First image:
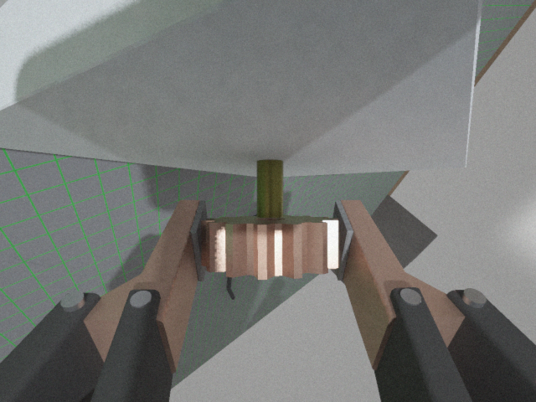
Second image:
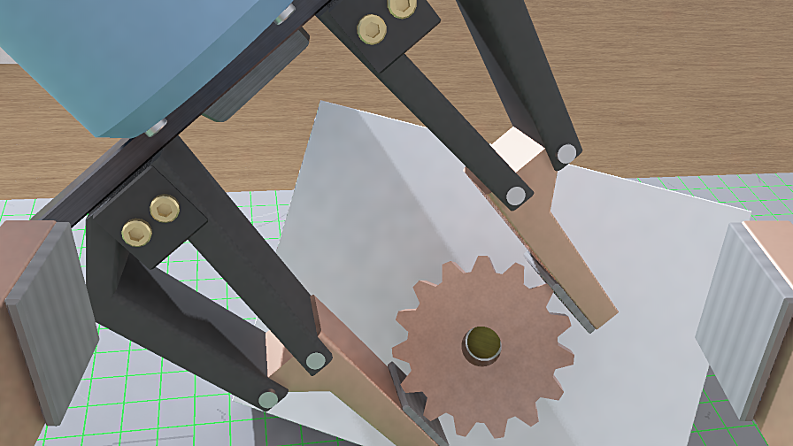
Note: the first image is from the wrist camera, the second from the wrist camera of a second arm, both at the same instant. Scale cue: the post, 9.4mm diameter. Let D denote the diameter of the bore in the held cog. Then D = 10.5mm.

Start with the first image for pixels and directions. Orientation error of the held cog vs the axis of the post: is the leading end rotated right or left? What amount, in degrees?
0 degrees
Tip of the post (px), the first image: (269,217)
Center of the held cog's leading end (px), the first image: (270,219)
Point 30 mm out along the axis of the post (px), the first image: (270,302)
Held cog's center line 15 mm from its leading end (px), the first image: (270,261)
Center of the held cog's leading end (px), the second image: (484,342)
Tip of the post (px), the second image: (483,342)
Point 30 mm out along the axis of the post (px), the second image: (476,351)
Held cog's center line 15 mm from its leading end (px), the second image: (481,346)
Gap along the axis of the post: 0.7 mm
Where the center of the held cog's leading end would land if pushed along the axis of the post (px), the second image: (484,341)
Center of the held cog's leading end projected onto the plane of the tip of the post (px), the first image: (270,217)
